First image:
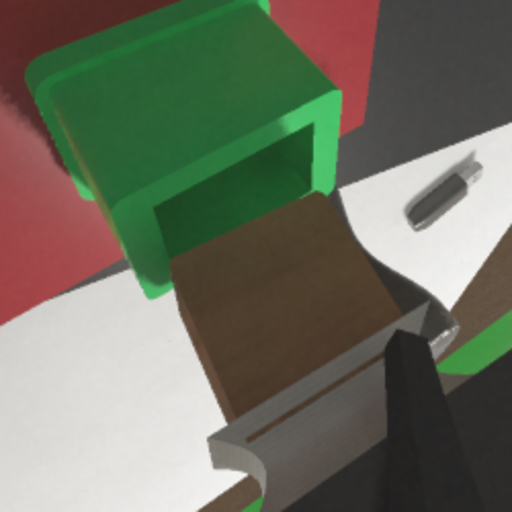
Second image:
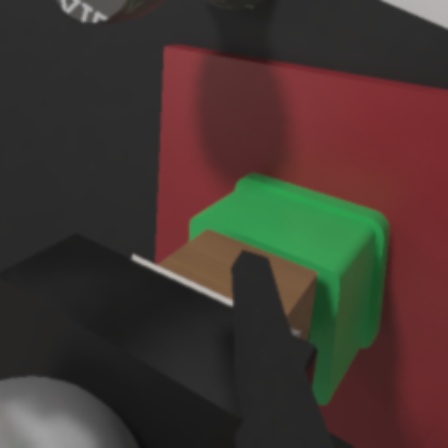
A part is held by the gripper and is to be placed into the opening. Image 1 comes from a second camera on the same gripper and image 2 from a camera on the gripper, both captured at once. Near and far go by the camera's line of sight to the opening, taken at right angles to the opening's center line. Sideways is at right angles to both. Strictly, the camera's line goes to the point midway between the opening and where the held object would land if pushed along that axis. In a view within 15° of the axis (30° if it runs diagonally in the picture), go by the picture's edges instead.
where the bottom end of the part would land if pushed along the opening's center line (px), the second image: (265, 278)
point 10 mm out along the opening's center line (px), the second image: (233, 325)
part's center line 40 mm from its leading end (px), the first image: (367, 474)
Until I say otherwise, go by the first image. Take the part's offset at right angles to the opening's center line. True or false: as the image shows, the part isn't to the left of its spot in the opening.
False
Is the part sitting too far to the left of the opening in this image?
Yes
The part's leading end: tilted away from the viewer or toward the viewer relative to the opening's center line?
toward
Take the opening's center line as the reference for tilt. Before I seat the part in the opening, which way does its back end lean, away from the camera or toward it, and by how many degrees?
Away from the camera, by 2 degrees.
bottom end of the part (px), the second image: (255, 288)
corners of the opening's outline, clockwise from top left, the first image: (152, 207), (314, 121), (311, 190), (173, 272)
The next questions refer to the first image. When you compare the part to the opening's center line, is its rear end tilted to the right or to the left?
left
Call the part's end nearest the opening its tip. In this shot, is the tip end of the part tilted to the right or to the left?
It's tilted to the right.
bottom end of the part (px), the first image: (247, 248)
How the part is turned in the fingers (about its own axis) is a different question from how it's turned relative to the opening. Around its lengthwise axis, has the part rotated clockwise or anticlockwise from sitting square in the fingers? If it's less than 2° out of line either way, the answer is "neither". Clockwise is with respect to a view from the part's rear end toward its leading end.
anticlockwise
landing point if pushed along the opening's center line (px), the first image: (233, 228)
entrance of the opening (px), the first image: (243, 197)
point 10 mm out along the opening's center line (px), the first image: (273, 240)
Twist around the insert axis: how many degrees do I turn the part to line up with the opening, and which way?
2°, counterclockwise
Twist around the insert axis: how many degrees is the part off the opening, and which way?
2°, clockwise
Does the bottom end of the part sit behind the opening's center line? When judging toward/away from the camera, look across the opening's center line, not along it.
yes
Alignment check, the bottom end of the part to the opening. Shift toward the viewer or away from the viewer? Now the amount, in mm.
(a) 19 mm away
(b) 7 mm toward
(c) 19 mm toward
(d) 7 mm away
b
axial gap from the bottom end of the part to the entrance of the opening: 5 mm
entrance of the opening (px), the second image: (254, 304)
